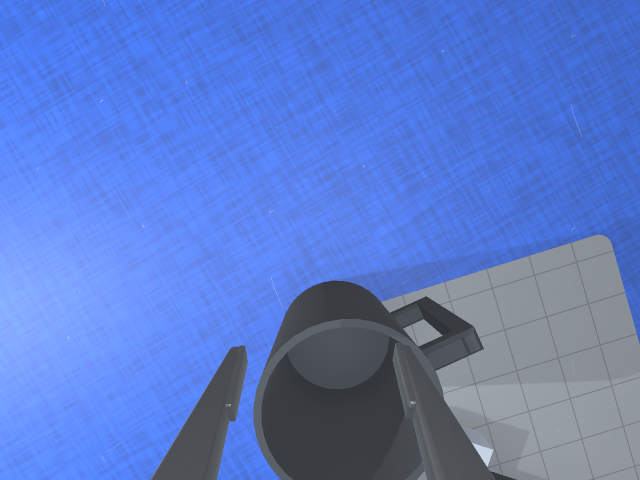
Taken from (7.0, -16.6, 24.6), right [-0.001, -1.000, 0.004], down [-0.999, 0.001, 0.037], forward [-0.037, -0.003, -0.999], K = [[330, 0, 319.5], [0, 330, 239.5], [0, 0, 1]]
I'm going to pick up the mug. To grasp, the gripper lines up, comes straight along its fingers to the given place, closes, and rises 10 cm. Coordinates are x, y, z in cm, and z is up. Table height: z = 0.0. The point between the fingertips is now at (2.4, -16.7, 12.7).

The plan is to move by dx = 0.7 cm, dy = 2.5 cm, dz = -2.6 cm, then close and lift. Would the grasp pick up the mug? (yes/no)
no
